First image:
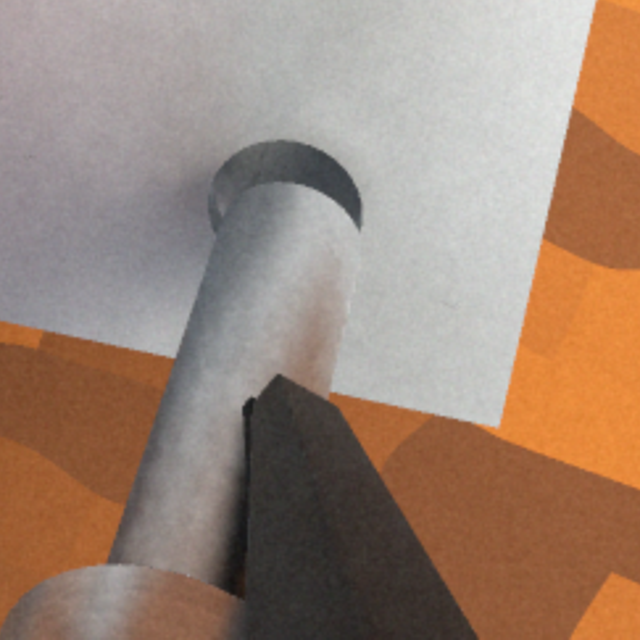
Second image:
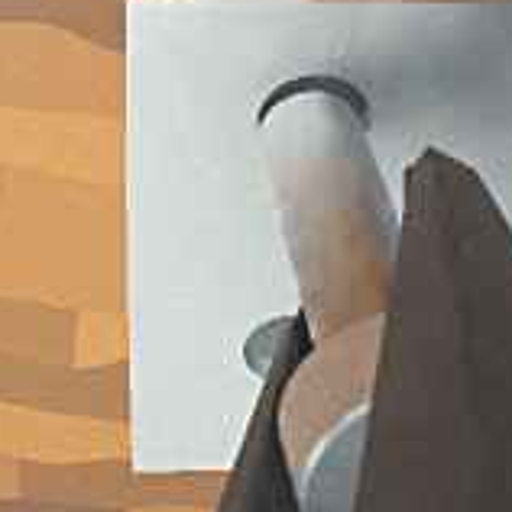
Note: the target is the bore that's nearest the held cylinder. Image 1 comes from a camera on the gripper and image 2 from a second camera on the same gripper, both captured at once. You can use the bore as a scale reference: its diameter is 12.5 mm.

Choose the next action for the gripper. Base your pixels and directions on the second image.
Swing the held cylinder's tail end 6° left and 7° away from the camera, pivoting on its tip. Move the held cylinder 0.8 mm right and 0.6 mm away from the camera. Then push it straight in.
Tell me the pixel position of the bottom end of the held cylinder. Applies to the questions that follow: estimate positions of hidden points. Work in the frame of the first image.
[292, 237]
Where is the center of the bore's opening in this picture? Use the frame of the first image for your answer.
[284, 209]
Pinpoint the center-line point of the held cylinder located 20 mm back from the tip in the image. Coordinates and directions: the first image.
[241, 412]
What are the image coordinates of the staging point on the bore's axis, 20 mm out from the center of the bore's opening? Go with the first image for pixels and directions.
[262, 352]
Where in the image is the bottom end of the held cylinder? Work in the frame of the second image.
[308, 135]
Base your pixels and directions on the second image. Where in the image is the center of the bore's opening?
[314, 121]
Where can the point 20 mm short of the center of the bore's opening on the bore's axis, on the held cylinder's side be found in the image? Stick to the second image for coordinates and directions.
[331, 246]
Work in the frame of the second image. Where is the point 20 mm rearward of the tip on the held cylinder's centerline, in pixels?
[344, 240]
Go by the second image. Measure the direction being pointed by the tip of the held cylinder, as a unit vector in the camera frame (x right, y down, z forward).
[-0.25, -0.56, 0.79]
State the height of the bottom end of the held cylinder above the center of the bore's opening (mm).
3.1 mm
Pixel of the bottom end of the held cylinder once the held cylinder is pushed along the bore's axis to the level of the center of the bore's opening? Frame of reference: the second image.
[306, 117]
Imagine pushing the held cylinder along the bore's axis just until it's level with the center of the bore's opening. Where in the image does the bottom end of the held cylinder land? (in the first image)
[295, 217]
